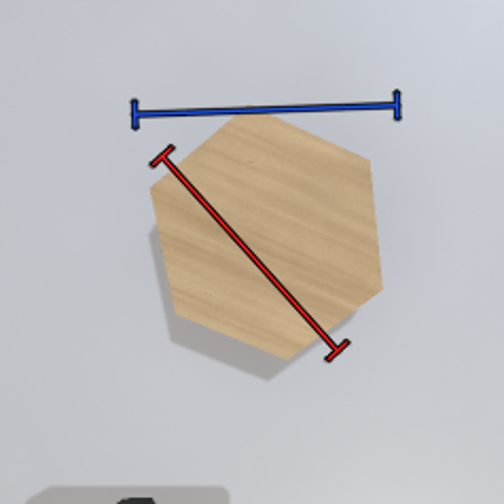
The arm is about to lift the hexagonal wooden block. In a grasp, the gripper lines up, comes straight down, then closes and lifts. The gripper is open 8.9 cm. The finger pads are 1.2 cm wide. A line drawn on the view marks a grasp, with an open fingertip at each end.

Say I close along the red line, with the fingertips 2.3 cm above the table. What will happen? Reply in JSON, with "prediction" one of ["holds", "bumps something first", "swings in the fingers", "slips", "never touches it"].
{"prediction": "holds"}
